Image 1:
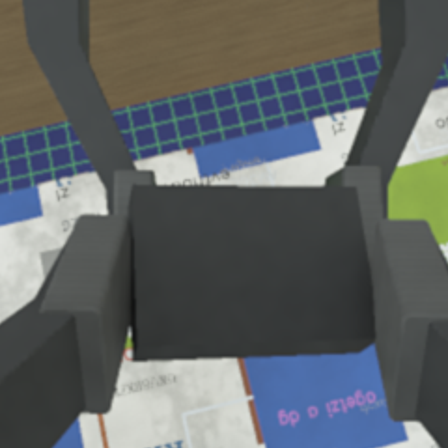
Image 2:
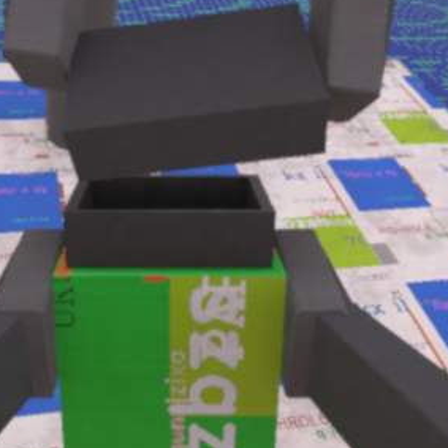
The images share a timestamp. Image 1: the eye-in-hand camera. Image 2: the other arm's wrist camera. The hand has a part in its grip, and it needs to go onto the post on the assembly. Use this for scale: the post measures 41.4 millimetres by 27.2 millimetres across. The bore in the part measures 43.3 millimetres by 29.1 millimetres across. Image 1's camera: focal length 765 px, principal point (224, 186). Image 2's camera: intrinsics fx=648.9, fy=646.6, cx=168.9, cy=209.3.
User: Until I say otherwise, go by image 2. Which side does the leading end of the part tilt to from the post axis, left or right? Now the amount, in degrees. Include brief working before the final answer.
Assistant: Leading end at (195, 115)
10 mm back along its center line: (190, 74)
If it were straight, that would be at (196, 64)
The difference has a component of 6.2 px left
At about 5.2 px/mm, that's 6.2 / 5.2 = 1.2 mm
Its tail end leans asin(1.2 / 10) = 7° that way, so its leading end points right
Answer: 7° right

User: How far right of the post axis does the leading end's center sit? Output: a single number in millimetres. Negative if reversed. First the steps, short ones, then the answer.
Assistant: Leading end at (195, 115), post at (169, 191)
Gap along the axis ≈ 17.1 mm
Pushed straight on, it lands at (194, 196)
Its miss has a component of 25.0 px right
Scale that way ≈ 4.73 px/mm
Offset = 25.0 / 4.73 = 5.3 mm
Answer: 5.3

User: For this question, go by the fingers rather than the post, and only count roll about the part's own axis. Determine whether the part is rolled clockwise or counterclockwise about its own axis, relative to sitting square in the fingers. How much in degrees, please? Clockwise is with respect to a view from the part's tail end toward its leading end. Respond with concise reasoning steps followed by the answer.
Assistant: Across its leading end, its midline runs from (83, 128) to (310, 101)
Square in the fingers, that would run from (84, 120) to (311, 109)
So it's rolled about 6° counterclockwise
Answer: 6° counterclockwise

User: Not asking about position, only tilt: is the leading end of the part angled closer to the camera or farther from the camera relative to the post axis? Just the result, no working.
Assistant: farther

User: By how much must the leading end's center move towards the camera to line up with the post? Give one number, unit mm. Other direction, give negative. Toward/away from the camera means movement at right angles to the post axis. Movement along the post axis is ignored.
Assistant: -3.1

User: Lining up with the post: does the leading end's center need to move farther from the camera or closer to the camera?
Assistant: farther

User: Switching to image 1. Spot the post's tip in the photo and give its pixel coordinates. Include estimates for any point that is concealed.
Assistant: (257, 280)

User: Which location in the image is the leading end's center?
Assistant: (241, 281)

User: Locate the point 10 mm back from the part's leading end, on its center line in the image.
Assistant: (252, 265)

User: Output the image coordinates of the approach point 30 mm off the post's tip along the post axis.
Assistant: (275, 310)

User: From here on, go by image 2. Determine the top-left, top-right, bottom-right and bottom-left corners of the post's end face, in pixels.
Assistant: (80, 174), (258, 174), (276, 212), (62, 212)

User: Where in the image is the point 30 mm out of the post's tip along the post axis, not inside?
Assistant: (169, 47)

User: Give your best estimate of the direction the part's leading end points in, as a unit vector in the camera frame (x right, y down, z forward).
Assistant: [0.13, 0.67, 0.73]

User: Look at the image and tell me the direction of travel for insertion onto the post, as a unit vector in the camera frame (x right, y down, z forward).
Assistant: [0.00, 0.95, 0.32]

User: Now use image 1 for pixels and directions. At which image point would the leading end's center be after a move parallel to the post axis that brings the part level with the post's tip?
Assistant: (234, 267)
